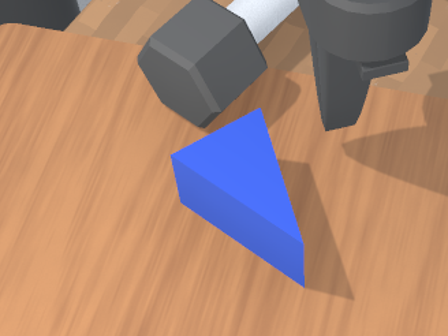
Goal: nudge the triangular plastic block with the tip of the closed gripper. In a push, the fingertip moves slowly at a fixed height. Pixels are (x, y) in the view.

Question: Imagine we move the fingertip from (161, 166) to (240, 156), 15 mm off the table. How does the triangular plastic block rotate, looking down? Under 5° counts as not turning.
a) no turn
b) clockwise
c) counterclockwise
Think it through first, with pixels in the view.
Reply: In the view, it goes mostly right.
The center of mass is at (246, 191). Projected to the push's height, it's at (246, 196).
The push's line passes above the center of mass.
Pushing right, above the center of mass, turns it clockwise.
Answer: b
